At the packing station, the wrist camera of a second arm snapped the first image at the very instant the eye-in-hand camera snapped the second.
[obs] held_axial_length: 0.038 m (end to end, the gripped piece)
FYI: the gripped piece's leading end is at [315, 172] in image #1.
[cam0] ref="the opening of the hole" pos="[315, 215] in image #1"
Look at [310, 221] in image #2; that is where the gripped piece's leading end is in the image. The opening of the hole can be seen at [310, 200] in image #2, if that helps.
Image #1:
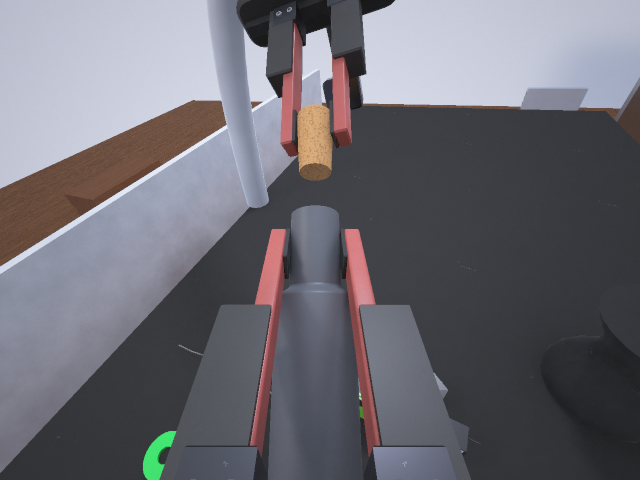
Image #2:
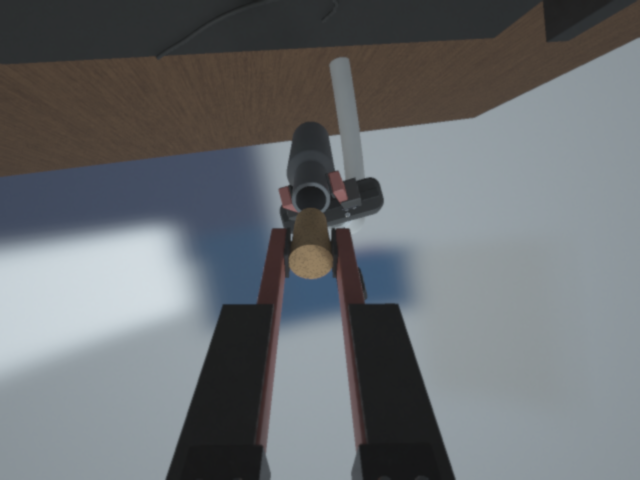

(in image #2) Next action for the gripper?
It's lined up and straight, so slide it straight in.
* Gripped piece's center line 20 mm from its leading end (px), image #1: [315, 142]
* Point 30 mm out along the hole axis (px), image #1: [315, 167]
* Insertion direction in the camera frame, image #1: [0.00, 0.95, -0.30]
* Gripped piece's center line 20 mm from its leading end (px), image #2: [310, 241]
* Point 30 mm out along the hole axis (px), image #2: [310, 224]
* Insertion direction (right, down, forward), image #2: [-0.01, -0.60, 0.80]
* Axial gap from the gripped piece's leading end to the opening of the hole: 2.65 cm
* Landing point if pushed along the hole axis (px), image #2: [310, 200]
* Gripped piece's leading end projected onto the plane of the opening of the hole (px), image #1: [315, 215]
